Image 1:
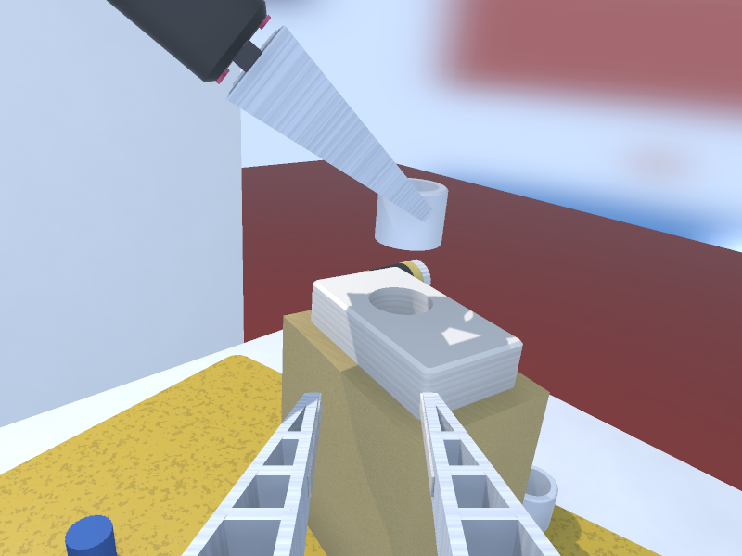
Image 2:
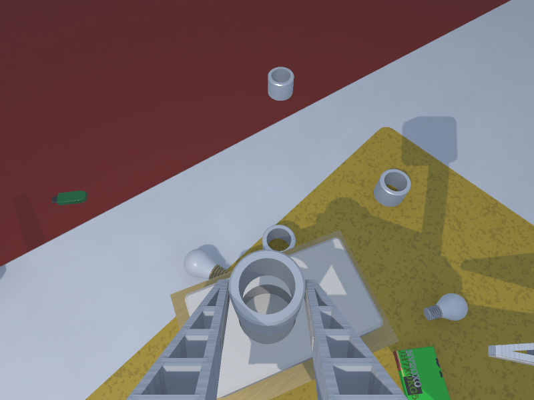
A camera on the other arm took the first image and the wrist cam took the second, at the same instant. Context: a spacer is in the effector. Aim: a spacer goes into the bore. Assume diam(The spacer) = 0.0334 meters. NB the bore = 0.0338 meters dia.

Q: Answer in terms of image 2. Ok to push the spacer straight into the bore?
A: Yes. It's lined up and straight, so push it straight in.

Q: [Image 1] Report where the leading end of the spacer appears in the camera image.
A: (407, 239)

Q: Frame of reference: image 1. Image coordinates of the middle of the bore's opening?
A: (400, 300)

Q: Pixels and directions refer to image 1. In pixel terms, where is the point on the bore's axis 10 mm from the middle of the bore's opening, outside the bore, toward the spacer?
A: (402, 282)

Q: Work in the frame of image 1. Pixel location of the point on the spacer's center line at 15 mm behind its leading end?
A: (411, 210)

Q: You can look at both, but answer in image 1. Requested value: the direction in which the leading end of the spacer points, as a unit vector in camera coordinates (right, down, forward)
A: [-0.08, 0.92, 0.38]

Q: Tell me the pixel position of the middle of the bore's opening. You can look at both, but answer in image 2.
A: (267, 313)

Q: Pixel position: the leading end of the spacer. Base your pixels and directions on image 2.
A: (267, 299)

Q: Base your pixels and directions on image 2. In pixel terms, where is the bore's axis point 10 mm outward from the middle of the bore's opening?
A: (267, 309)

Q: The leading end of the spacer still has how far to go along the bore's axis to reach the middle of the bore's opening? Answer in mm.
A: 34 mm

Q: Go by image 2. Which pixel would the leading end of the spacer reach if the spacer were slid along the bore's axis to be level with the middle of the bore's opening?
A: (267, 312)

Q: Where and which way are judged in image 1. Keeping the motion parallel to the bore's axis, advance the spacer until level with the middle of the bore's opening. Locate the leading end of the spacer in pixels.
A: (401, 300)

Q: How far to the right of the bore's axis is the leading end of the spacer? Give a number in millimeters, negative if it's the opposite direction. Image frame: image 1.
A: 0
